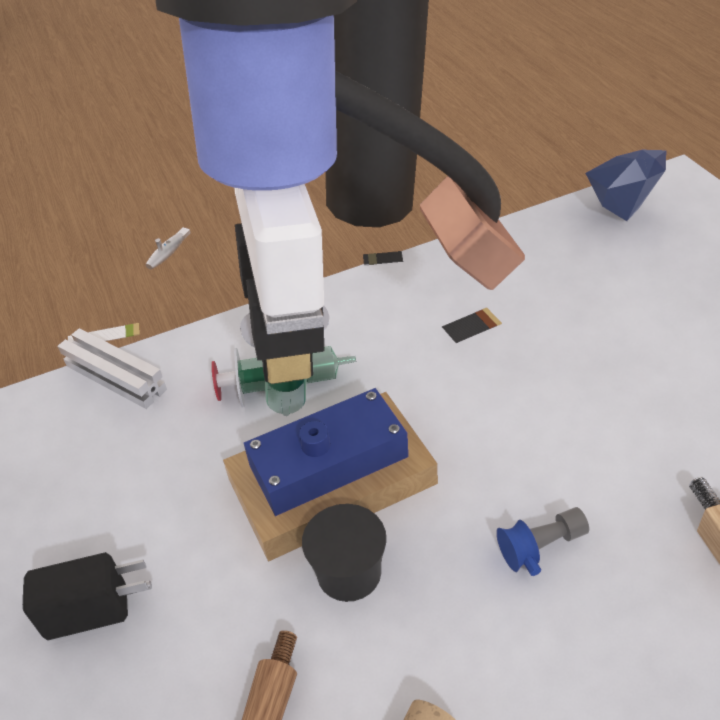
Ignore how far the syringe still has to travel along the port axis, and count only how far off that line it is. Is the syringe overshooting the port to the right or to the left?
left
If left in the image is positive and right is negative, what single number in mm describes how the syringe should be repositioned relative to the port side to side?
-13.0 mm
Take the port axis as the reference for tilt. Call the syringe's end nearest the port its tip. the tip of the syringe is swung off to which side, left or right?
left
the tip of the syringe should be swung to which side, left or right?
right
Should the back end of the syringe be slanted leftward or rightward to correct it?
It should be slanted leftward.
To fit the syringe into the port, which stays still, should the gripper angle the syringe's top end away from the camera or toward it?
Angle the top end 7 degrees away from the camera.
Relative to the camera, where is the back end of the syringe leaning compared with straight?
Toward the camera
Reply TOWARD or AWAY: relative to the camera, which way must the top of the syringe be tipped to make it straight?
AWAY
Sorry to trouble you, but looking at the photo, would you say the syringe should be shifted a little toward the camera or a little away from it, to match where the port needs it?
toward
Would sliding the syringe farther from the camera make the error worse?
Yes
